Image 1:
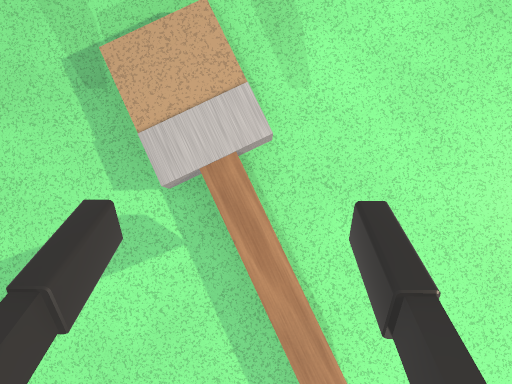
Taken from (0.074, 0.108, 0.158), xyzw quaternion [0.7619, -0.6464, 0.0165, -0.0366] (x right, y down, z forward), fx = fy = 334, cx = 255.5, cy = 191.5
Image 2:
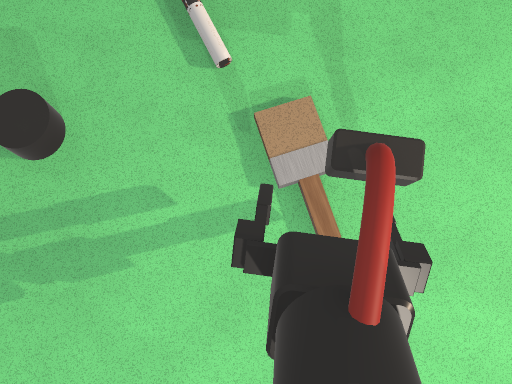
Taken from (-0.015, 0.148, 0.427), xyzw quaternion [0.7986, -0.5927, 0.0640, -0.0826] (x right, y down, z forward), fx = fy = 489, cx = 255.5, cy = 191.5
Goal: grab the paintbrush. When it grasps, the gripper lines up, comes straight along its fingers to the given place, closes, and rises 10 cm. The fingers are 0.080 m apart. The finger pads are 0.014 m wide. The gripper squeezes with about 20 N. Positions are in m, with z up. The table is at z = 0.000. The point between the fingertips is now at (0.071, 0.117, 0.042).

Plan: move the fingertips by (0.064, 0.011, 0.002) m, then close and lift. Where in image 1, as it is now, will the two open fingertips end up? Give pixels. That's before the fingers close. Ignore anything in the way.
(119, 37) and (346, 35)

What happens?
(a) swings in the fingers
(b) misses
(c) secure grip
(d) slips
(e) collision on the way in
b

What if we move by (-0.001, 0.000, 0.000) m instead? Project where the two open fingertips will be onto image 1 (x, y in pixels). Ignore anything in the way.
(118, 222) and (350, 223)

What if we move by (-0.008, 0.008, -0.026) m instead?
(124, 235) and (313, 236)
